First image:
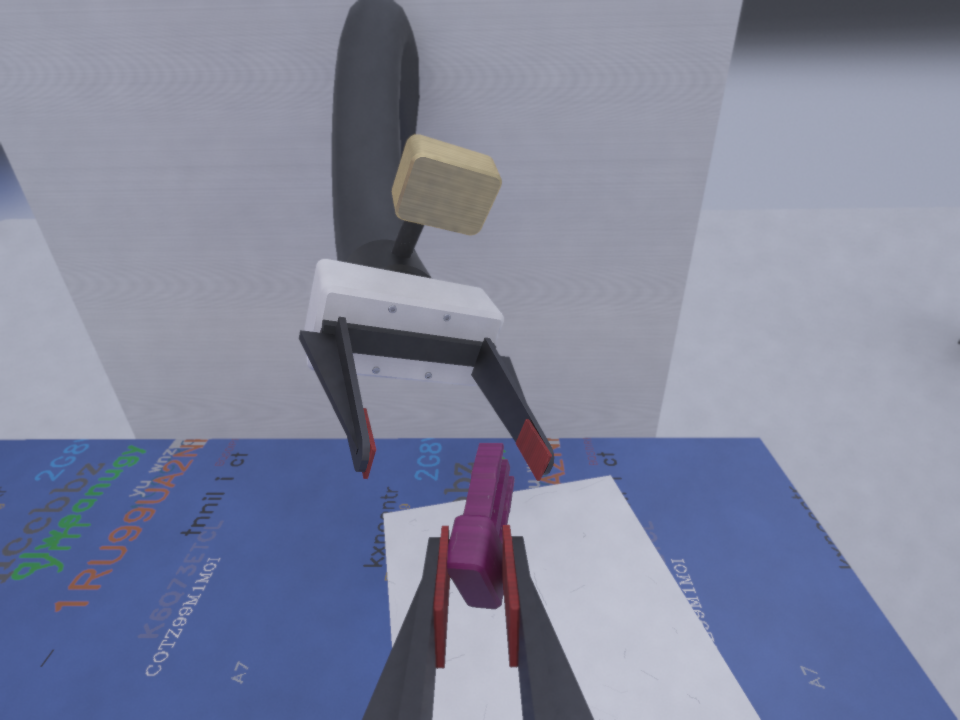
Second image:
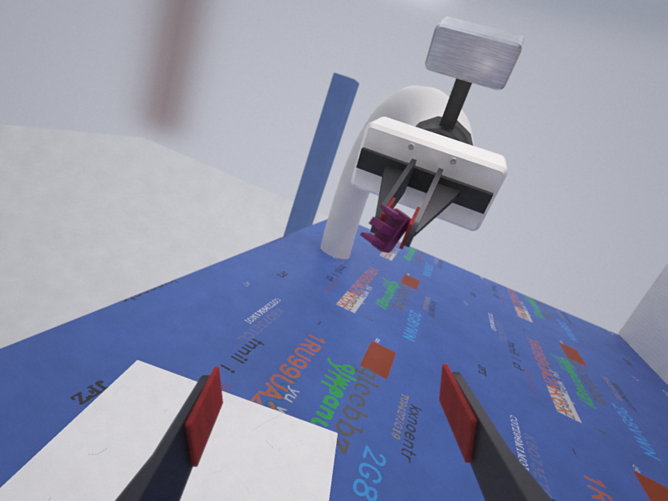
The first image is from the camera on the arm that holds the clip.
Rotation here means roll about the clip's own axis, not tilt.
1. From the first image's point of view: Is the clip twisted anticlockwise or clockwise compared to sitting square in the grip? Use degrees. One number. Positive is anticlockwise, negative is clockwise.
+13.8
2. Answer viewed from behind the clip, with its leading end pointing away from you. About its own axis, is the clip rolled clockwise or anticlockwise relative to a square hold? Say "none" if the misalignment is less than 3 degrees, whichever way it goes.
anticlockwise
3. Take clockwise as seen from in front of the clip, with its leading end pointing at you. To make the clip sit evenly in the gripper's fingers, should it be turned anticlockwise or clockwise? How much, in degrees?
anticlockwise, 13.8 degrees
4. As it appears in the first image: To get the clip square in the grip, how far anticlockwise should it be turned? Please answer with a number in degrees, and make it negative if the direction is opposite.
-13.8
